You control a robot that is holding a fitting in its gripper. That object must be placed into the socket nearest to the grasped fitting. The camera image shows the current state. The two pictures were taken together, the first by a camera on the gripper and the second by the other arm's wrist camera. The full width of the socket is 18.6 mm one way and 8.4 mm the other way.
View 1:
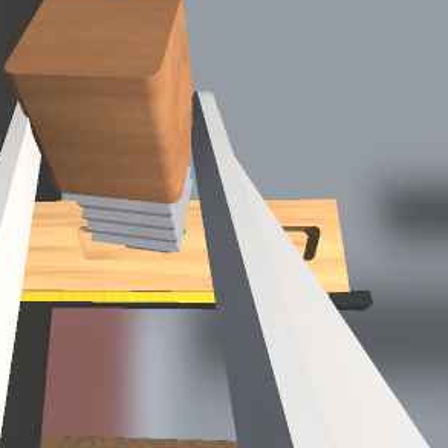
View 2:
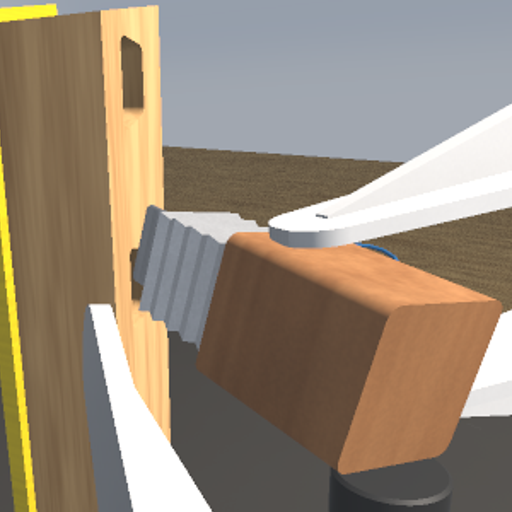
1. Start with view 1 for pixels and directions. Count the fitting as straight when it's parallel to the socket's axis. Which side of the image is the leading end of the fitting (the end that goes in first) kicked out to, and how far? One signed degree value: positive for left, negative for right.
-6°

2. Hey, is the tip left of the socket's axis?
No

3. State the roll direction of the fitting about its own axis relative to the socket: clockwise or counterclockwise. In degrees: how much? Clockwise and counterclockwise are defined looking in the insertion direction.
Clockwise, 10°

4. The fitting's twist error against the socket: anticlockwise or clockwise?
The twist error is clockwise.

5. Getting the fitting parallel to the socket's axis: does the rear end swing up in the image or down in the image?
Down
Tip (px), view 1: (150, 238)
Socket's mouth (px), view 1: (110, 243)
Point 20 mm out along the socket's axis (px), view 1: (102, 234)
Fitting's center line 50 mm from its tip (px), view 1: (114, 96)
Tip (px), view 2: (152, 242)
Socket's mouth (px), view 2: (141, 284)
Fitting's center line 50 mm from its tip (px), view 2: (332, 339)
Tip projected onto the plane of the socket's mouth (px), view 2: (137, 240)
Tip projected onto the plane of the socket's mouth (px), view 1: (150, 240)
